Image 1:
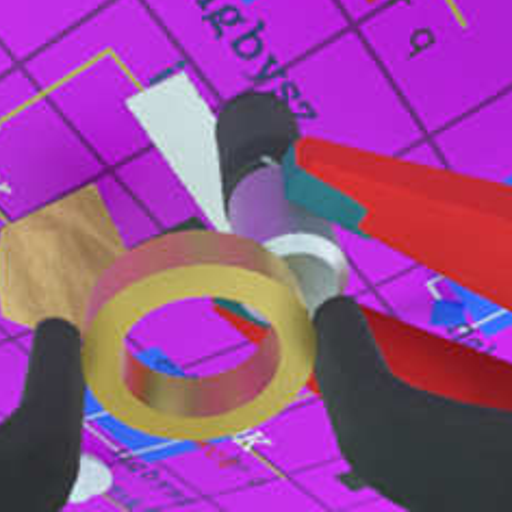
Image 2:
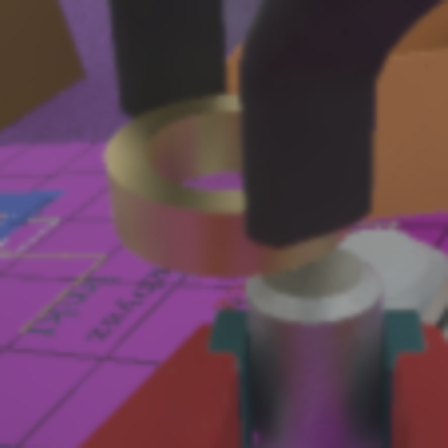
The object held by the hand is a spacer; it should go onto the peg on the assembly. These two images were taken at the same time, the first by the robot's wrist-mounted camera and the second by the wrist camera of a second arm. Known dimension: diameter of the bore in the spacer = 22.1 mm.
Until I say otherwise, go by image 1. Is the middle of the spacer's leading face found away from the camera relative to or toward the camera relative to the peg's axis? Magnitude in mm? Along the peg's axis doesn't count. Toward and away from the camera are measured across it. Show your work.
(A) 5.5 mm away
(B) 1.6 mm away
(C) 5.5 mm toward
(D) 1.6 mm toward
Image 1: leading end at (195, 321), peg at (295, 289)
Image 2: leading end at (236, 211), peg at (313, 270)
Let g be the gap along the axis, d the offset away from image 1's camera, and s the offset to the right in image 1
s ≈ -15.1 mm
In image 1 it looks 1.3 mm out along the axis: 0.57 g + 0.82 d + 0.1 s = 1.3
In image 2 it looks 8.1 mm out along the axis: 0.86 g - 0.29 d - 0.42 s = 8.1
Solving: g = 2.6 mm, d = 1.6 mm
Final answer: B
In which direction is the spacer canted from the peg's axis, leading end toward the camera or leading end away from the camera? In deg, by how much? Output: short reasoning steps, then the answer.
If it were straight, the spacer would be seen about 36° from end-on
It's seen about 37° from end-on
Its back end leans 37 - 36 = 1° away from the camera, so its leading end points toward the camera
Final answer: toward, 1°
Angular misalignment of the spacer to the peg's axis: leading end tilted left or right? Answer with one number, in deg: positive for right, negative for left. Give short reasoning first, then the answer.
Leading end at (195, 321)
10 mm back along its center line: (200, 363)
If it were straight, that would be at (195, 363)
The difference has a component of 4.6 px right
At about 7.45 px/mm, that's 4.6 / 7.45 = 0.6 mm
Its back end leans asin(0.6 / 10) = 3° that way, so its leading end points left
Final answer: -3
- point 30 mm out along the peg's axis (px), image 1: (328, 427)
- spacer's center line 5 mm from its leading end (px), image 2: (234, 178)
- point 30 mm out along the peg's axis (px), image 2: (306, 34)
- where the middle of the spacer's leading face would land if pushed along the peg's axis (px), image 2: (237, 228)
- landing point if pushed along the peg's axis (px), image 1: (195, 311)
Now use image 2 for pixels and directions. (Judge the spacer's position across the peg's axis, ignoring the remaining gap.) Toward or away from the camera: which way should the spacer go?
Toward the camera
